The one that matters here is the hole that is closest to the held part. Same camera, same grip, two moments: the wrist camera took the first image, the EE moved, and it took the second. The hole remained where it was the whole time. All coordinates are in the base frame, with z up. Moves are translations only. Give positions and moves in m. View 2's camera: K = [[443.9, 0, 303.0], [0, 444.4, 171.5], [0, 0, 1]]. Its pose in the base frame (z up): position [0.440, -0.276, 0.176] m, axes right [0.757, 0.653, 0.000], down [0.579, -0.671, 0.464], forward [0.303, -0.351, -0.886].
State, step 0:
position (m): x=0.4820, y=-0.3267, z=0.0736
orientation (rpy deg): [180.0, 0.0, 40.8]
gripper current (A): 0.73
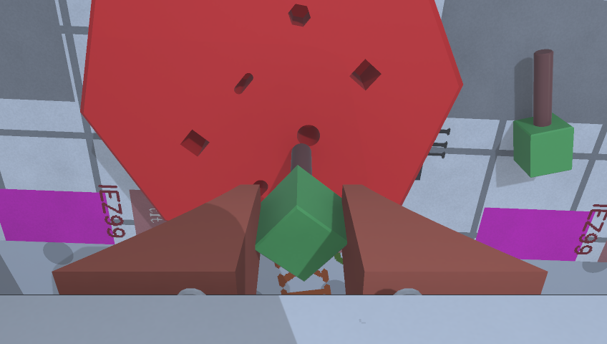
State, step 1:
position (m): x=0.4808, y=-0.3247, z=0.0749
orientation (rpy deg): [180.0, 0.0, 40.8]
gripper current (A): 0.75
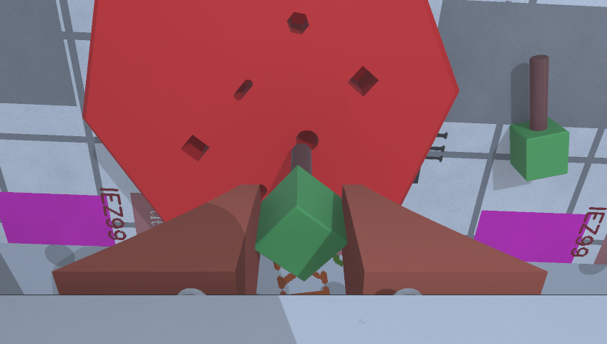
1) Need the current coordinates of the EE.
x=0.4808, y=-0.3247, z=0.0749
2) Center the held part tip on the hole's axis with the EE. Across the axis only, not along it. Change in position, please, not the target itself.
x=-0.0003, y=0.0032, z=0.0000
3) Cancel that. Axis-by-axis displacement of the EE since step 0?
x=-0.0012, y=0.0020, z=0.0013
